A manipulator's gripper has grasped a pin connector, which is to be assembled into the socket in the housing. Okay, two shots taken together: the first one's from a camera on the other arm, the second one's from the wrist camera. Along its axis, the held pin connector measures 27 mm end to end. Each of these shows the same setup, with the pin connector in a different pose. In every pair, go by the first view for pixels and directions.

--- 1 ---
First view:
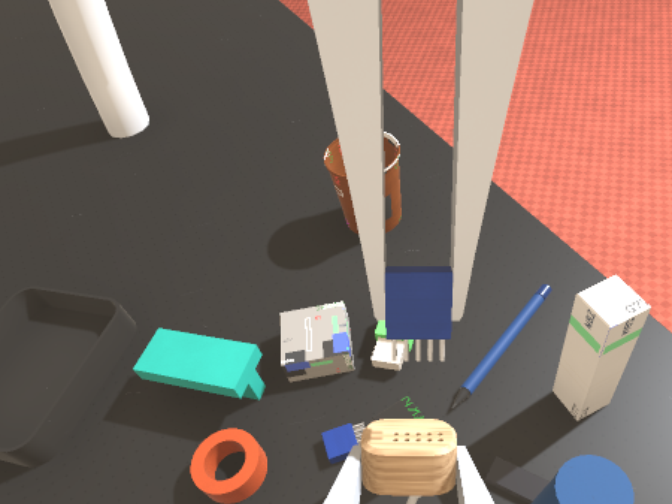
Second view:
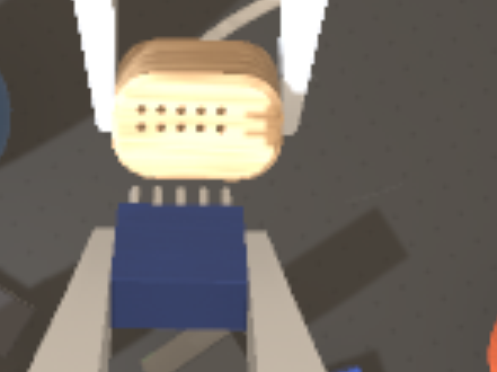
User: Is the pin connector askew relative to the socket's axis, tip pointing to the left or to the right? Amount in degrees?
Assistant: 0 deg
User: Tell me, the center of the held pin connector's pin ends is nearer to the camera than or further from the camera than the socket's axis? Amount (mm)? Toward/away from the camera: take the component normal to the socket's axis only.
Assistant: 0.0 mm
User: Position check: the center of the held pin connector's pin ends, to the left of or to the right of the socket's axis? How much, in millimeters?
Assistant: 0.0 mm
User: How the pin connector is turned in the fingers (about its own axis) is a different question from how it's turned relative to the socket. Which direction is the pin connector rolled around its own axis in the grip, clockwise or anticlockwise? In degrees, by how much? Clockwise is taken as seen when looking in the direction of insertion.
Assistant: 0 deg
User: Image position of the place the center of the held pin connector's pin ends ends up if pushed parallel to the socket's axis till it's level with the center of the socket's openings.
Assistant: (417, 436)
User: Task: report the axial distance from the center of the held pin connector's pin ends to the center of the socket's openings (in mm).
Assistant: 27.0 mm

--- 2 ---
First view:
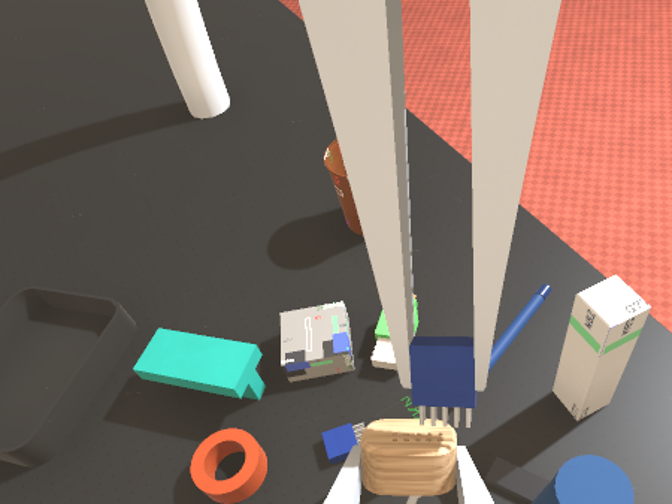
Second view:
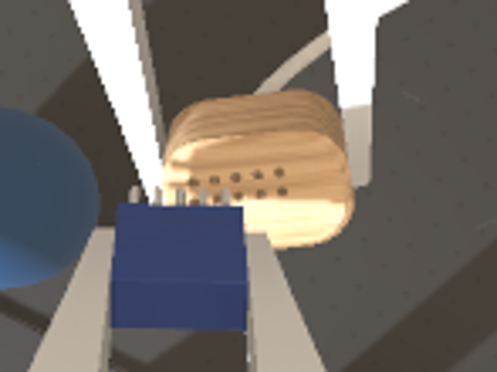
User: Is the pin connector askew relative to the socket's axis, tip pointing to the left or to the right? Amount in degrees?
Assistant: Right, 3 deg
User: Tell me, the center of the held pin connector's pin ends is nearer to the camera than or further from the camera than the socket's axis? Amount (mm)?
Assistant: Nearer, 2.1 mm
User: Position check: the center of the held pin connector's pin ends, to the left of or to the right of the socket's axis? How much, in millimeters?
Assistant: Right, 8.6 mm
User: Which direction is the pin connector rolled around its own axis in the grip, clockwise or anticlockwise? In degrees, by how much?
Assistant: 0 deg
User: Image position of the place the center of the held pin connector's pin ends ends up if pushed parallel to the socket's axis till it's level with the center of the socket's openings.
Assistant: (445, 441)
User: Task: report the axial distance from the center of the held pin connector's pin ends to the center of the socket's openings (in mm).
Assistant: 6.5 mm
